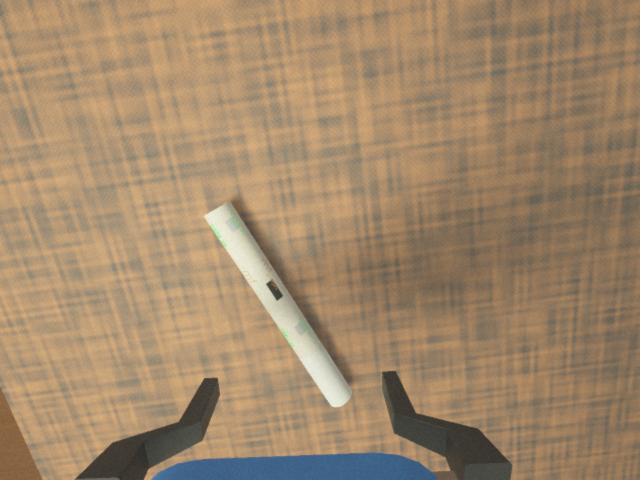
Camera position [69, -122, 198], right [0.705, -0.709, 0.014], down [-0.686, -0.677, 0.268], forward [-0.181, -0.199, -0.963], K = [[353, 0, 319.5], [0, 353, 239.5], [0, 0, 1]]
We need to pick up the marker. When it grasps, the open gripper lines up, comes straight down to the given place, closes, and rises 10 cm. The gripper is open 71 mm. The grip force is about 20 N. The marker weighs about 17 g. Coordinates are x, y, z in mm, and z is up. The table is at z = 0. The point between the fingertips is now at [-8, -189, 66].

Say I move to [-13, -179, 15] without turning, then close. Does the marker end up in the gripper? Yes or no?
No

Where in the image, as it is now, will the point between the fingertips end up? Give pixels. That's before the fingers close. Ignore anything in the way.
[285, 319]

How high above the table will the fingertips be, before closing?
15 mm

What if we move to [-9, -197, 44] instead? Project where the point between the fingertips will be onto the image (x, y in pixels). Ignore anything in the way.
[310, 364]

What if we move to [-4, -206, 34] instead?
[330, 358]

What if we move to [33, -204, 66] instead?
[392, 344]
